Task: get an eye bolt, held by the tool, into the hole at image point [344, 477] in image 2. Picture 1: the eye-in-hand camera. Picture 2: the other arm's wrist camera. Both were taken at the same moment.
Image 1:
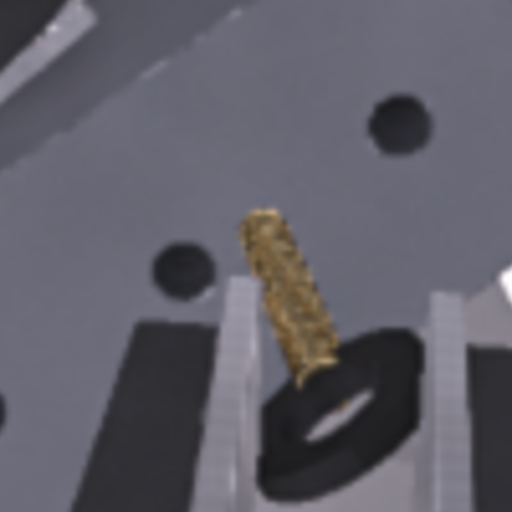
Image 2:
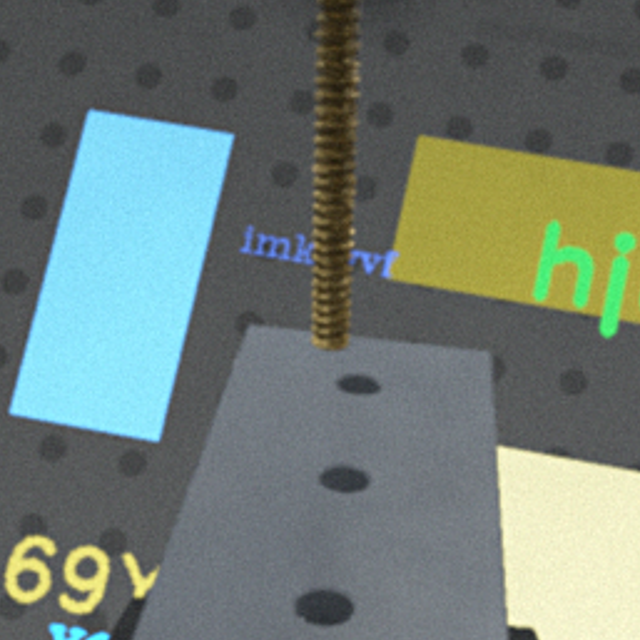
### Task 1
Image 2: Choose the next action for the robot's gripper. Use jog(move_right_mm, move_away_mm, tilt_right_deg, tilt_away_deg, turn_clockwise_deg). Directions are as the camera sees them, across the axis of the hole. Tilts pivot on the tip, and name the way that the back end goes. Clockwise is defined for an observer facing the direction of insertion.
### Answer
jog(2.1, -8.7, 1, -3, 0)
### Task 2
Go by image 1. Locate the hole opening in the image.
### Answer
(184, 272)
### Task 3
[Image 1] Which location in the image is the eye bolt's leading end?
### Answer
(263, 231)
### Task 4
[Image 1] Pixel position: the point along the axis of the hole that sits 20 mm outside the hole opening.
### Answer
(201, 372)
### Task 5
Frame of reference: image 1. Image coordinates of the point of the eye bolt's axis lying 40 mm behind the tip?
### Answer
(349, 438)
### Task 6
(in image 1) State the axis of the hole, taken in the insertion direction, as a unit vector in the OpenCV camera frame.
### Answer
[-0.20, -0.51, 0.83]
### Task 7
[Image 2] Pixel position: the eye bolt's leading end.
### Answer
(330, 344)
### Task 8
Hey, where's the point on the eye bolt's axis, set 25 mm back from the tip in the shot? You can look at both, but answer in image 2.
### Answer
(338, 34)
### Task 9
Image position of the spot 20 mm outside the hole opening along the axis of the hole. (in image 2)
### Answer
(356, 269)
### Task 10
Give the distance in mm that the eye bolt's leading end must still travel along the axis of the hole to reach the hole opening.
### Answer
9.7 mm
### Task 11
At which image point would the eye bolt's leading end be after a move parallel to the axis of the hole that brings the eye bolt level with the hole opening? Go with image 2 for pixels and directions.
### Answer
(326, 434)
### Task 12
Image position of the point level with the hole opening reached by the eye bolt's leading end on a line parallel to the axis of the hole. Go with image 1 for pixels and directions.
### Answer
(251, 190)
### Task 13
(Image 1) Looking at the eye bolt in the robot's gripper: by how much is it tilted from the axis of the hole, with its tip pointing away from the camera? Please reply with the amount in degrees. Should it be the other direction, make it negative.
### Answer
2
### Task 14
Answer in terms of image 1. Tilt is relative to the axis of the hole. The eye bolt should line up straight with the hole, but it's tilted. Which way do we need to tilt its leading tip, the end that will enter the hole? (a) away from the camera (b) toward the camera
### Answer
b
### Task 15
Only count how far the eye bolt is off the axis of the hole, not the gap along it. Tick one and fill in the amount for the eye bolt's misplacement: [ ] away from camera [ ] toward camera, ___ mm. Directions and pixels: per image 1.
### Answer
Toward camera, 5.8 mm
